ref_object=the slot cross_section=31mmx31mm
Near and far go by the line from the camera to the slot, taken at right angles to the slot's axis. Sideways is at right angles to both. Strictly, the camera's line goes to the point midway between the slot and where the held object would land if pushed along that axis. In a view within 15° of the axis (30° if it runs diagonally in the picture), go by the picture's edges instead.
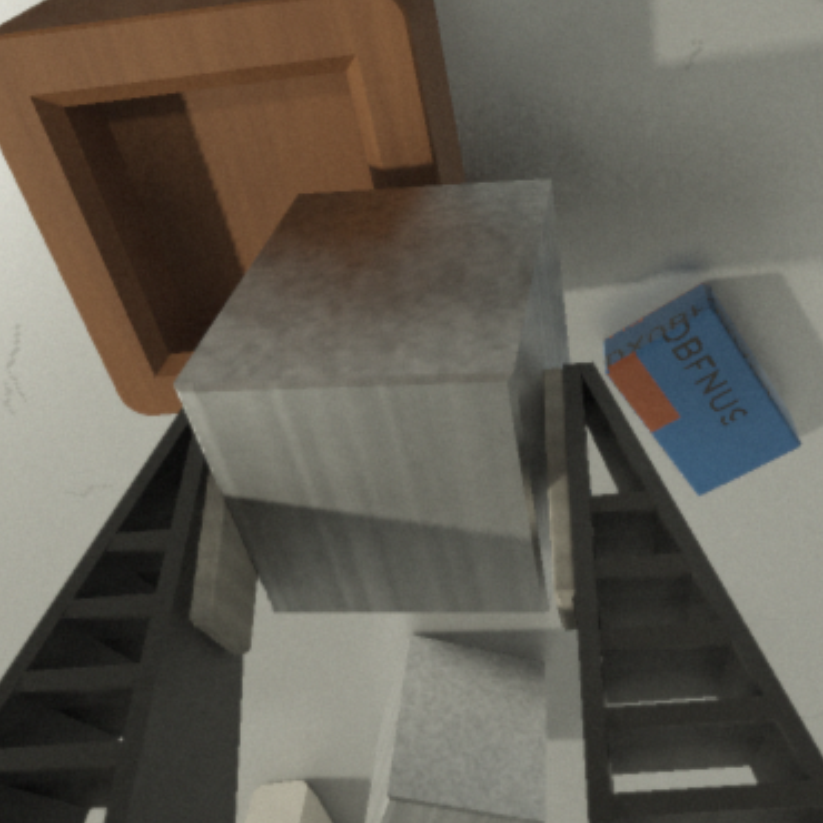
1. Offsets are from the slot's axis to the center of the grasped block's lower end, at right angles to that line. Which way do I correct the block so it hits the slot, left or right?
left
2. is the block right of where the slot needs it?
yes
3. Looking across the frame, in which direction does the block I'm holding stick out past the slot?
To the right.
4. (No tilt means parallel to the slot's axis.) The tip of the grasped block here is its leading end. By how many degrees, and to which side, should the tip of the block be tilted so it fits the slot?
4° to the left
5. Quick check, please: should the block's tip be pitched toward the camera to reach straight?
No
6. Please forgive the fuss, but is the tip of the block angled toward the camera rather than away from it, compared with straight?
Yes
